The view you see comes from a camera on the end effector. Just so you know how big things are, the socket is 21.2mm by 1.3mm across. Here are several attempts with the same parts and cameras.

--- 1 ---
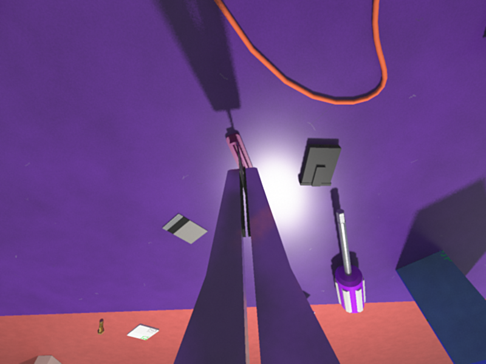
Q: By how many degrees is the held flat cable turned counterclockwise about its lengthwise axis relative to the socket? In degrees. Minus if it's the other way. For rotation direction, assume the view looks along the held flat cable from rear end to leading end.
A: -10

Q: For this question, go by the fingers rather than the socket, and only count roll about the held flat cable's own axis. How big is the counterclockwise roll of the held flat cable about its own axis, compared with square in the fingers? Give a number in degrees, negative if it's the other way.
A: +5

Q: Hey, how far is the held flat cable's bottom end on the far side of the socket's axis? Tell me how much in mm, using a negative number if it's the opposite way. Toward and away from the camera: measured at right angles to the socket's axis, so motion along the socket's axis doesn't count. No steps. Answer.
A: -6.4
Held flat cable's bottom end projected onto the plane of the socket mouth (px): (240, 150)

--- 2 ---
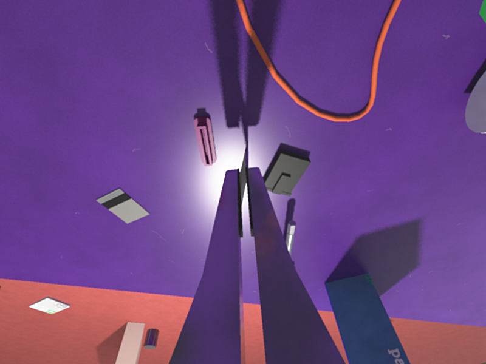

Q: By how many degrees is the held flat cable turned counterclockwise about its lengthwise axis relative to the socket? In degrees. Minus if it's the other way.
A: -2

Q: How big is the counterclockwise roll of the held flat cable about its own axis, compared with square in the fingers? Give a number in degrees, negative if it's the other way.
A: -4

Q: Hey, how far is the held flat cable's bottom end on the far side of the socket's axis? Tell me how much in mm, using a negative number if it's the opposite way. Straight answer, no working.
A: +4.7
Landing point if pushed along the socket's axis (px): (248, 156)

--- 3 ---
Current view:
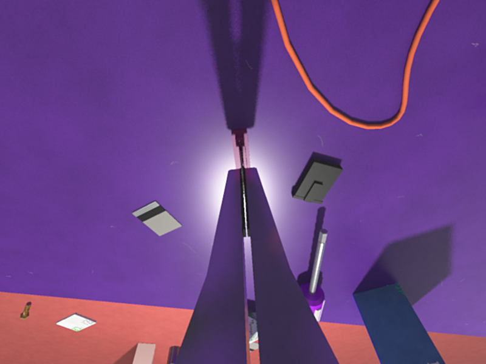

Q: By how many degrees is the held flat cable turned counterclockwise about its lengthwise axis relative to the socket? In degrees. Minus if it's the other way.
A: 0

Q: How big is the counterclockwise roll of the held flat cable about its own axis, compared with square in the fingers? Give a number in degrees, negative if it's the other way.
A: 0

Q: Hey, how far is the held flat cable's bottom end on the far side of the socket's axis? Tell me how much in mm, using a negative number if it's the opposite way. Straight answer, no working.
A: -0.1
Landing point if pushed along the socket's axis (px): (241, 158)

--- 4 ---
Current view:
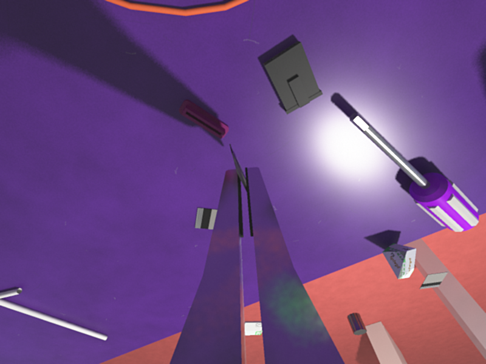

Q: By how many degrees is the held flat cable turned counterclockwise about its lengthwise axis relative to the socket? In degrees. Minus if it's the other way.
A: -32

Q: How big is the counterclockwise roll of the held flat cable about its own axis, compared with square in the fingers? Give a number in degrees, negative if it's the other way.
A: +16

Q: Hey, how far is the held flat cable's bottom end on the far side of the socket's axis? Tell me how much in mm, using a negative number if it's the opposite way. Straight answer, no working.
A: +15.8
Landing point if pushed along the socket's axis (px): (236, 150)

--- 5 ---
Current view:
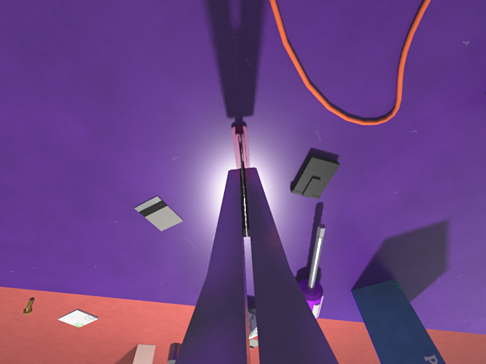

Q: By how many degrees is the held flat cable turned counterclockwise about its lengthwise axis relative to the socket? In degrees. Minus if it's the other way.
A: 0

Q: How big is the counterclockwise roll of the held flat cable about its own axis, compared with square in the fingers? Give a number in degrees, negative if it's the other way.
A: 0

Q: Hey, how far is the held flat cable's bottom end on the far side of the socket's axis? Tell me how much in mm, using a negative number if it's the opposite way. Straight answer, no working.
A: 0.0
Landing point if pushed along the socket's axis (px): (241, 153)

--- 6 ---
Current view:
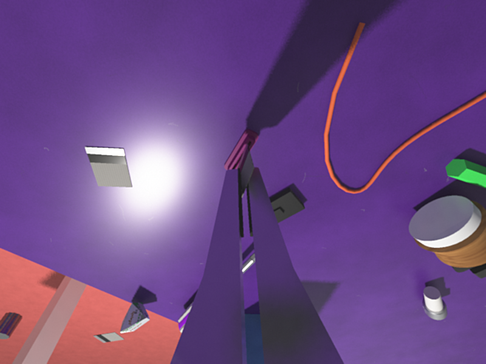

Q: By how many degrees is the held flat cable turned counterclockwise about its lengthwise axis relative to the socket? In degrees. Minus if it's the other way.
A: +10

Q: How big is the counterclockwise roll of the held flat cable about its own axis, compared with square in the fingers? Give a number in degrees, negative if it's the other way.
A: -24

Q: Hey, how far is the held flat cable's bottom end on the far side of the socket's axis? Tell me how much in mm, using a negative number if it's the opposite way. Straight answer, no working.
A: +0.3
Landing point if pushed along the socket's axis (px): (240, 157)

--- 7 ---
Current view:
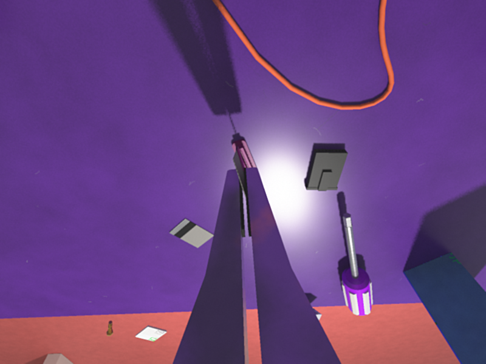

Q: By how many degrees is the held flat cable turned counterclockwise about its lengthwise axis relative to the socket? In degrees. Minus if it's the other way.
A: -4

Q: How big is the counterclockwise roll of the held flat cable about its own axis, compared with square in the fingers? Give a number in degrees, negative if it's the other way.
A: +12

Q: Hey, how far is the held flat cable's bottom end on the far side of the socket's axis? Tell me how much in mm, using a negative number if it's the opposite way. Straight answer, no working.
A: -6.5
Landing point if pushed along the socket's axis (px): (242, 156)

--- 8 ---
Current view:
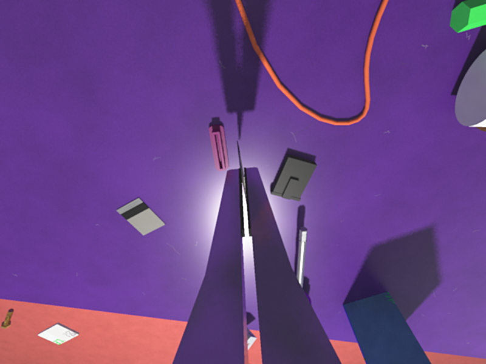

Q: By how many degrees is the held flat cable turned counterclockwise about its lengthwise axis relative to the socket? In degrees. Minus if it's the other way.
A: 0

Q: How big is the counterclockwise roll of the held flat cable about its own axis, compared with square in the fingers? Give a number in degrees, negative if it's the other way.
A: -1

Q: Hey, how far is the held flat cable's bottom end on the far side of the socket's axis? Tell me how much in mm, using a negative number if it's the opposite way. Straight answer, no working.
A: -2.9
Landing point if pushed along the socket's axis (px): (238, 149)
